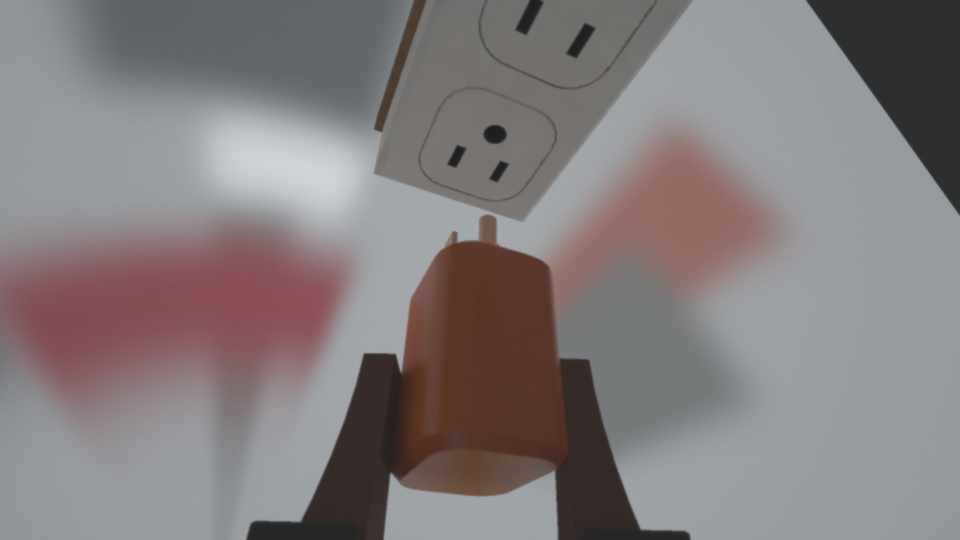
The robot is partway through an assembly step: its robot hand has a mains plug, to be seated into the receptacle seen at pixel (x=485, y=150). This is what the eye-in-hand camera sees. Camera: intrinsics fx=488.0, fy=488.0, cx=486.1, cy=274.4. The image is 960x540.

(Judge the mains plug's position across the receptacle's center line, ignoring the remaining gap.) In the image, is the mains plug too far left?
Yes

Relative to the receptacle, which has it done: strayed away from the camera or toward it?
away
